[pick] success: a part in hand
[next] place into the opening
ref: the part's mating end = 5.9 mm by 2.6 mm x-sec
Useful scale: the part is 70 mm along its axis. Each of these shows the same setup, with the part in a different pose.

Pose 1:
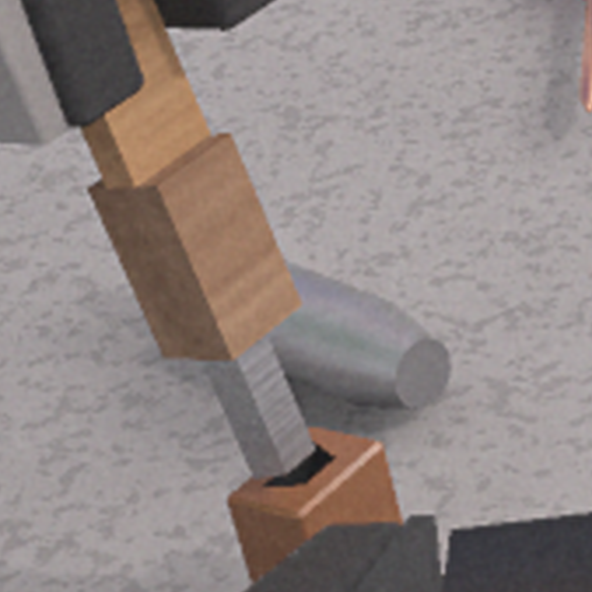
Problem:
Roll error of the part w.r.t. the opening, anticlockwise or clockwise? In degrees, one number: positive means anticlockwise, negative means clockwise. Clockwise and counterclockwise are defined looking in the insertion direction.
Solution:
0.0
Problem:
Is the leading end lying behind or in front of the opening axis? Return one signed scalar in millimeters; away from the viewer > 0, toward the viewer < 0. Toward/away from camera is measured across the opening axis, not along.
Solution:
-1.0
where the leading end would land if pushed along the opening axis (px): (294, 477)
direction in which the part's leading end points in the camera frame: [0.27, 0.82, 0.51]

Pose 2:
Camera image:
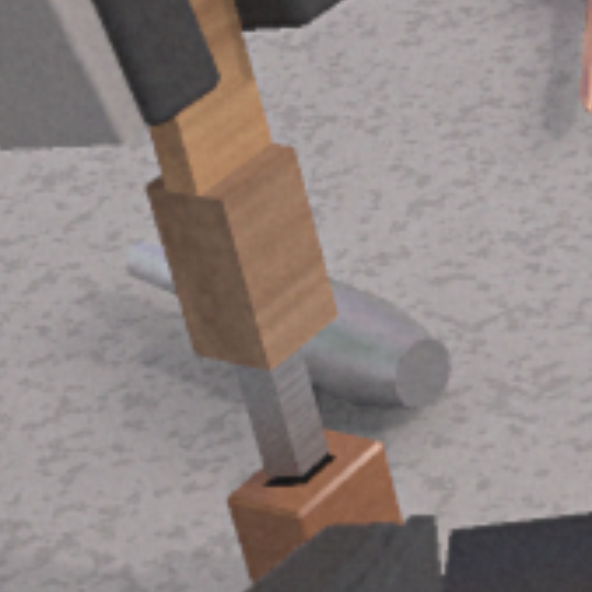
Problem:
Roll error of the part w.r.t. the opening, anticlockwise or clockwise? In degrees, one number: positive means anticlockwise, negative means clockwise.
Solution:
0.0
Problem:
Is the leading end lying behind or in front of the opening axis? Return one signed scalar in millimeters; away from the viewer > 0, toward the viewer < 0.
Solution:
0.0
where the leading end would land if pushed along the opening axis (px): (304, 468)
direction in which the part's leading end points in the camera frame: [0.12, 0.79, 0.60]

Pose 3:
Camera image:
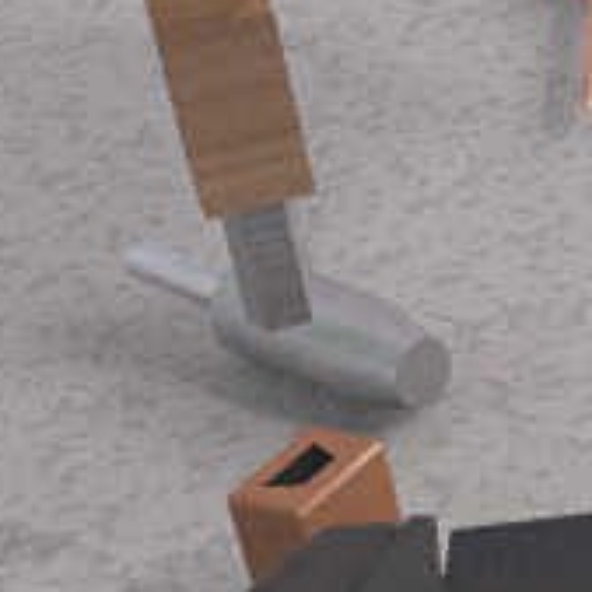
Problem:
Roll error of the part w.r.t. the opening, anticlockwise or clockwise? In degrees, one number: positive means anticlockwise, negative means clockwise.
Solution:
-41.6
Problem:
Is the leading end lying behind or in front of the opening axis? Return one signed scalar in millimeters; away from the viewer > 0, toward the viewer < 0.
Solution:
4.6
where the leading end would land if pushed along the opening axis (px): (318, 433)
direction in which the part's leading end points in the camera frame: [0.11, 0.81, 0.58]

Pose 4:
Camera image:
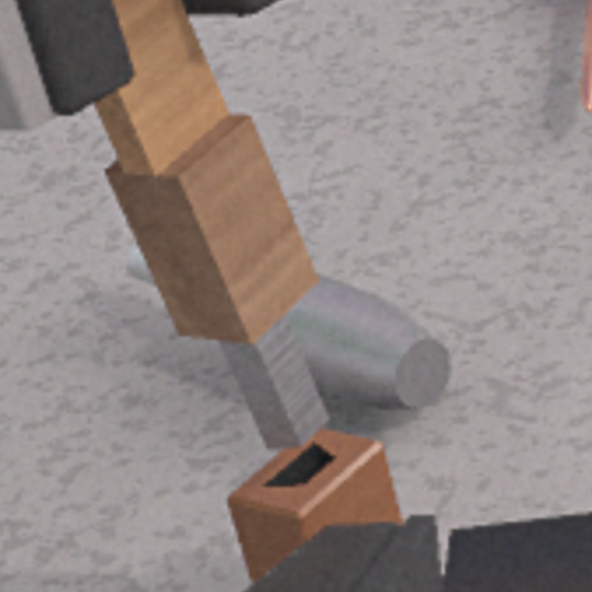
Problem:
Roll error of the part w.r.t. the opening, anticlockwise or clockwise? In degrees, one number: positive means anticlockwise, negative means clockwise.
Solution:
-0.5
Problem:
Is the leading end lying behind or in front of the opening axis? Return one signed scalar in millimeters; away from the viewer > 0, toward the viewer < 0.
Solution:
-1.2
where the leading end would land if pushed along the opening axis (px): (314, 473)
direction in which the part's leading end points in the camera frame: [0.24, 0.75, 0.61]

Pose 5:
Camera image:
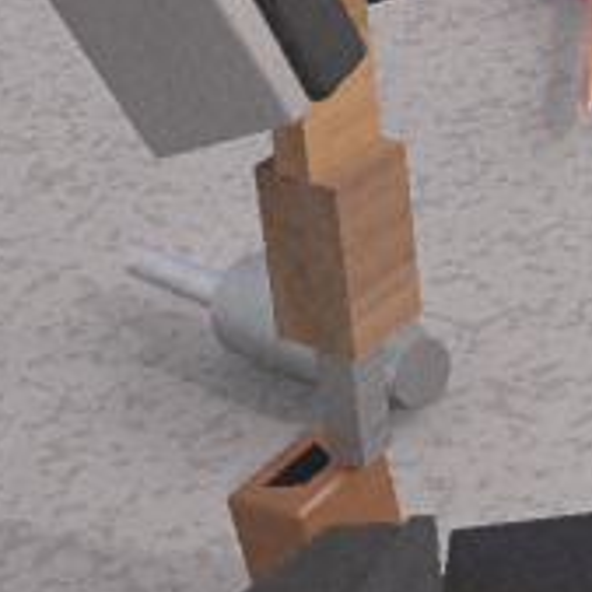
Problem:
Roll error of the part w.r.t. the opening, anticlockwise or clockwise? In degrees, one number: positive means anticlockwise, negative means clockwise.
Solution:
0.4
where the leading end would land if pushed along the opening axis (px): (366, 456)
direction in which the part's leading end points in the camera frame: [0.01, 0.80, 0.60]

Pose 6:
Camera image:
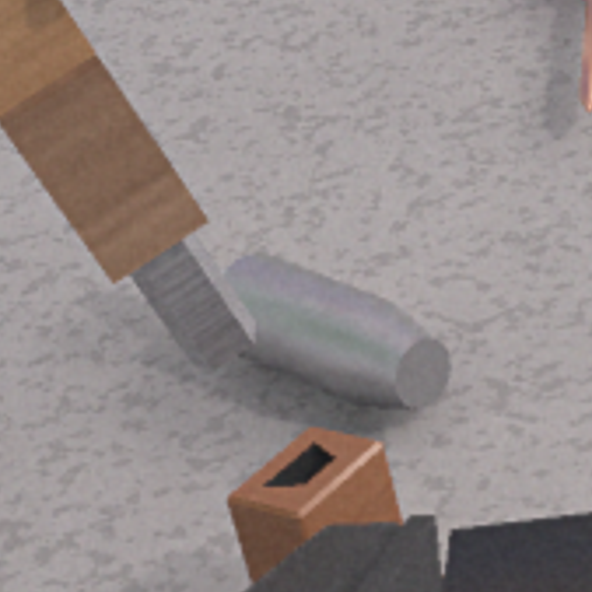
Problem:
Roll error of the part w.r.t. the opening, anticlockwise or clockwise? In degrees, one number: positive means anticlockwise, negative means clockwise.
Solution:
-34.0
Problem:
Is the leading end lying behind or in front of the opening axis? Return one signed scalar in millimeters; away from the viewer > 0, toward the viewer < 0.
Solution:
2.1
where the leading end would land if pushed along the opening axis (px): (262, 464)
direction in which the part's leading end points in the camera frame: [0.39, 0.68, 0.62]

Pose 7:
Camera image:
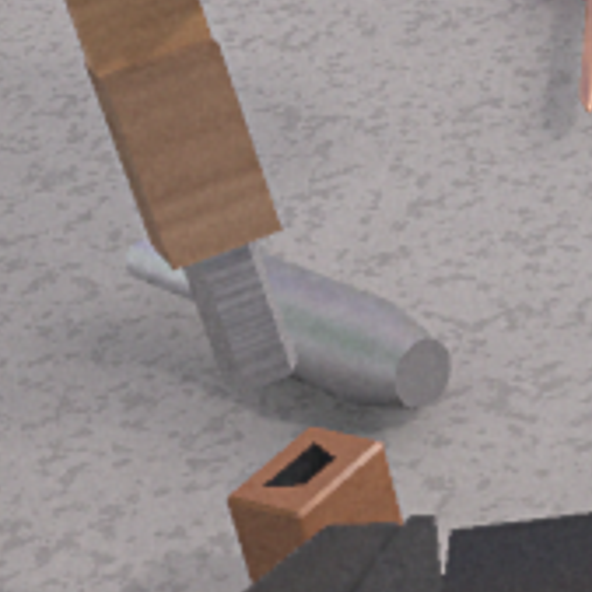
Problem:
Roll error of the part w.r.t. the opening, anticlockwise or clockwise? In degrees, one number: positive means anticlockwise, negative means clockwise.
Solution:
-33.7
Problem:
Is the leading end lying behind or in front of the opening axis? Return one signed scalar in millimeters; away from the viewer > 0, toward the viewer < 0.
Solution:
-3.5
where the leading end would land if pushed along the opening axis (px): (298, 492)
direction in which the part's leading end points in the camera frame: [0.22, 0.85, 0.48]
